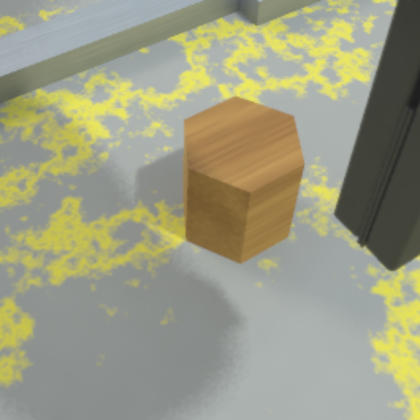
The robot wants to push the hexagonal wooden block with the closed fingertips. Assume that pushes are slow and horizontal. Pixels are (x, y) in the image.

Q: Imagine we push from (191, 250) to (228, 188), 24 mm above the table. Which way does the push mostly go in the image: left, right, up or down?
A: up

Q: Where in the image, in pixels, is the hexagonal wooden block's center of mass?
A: (238, 180)

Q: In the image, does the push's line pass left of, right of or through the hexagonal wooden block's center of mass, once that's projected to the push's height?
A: Through it

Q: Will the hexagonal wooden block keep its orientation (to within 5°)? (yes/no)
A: yes
